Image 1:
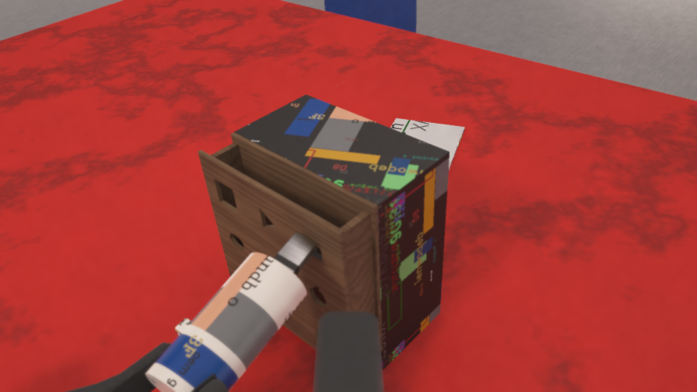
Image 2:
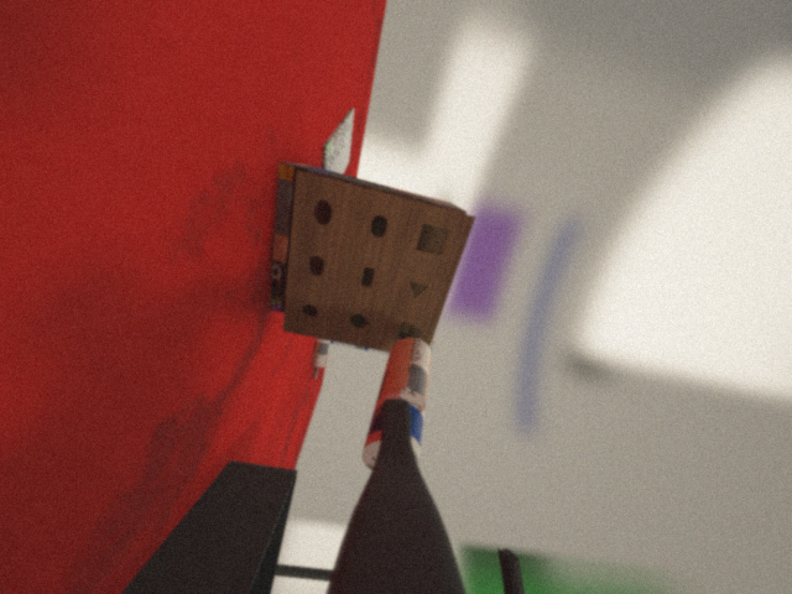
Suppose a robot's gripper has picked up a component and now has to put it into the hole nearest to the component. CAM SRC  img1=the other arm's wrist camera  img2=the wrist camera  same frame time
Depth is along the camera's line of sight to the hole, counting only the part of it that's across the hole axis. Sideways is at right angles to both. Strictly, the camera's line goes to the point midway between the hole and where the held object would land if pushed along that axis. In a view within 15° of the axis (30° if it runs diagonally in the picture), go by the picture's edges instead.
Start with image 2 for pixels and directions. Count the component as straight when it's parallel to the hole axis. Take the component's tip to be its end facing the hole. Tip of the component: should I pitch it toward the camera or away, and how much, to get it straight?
Away, 6°
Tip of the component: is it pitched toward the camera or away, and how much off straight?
Toward, 6°
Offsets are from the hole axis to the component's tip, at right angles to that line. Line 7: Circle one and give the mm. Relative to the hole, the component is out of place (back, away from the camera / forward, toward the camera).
Back, away from the camera, 1.5 mm
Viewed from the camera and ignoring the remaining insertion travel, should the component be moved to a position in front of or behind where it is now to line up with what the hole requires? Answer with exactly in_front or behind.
in_front
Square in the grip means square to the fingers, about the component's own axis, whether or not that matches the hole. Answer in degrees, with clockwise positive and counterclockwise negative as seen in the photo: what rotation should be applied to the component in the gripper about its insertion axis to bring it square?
-28°
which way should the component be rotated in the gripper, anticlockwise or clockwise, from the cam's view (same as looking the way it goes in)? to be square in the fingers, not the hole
anticlockwise
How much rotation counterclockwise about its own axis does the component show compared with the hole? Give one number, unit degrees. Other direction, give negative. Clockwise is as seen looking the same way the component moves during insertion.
-13
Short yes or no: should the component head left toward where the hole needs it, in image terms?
Yes
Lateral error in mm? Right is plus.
5.1 mm
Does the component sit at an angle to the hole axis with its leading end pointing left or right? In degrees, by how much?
right, 11°
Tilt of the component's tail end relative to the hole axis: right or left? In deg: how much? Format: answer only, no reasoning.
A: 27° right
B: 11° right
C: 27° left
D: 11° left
D
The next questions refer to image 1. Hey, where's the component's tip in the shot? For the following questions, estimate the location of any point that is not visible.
(307, 240)
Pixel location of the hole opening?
(311, 249)
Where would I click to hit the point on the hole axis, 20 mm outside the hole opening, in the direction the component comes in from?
(272, 277)
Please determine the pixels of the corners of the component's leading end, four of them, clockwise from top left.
(296, 231), (317, 242), (317, 249), (297, 238)
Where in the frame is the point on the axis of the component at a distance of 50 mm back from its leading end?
(220, 343)
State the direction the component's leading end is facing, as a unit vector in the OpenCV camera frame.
[0.54, -0.64, 0.54]
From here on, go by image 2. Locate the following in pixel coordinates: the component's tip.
(414, 334)
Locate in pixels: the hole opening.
(404, 331)
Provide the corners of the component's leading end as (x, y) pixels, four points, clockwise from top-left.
(414, 326), (421, 330), (413, 341), (406, 337)
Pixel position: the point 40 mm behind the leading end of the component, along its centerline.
(403, 389)
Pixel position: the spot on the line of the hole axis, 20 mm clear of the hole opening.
(406, 352)
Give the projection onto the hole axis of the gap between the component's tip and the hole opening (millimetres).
1.4 mm
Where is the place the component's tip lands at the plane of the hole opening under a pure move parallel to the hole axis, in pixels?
(413, 332)
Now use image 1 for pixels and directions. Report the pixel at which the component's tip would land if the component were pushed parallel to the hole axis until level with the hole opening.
(309, 238)
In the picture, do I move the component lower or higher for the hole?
Move it lower in the picture.
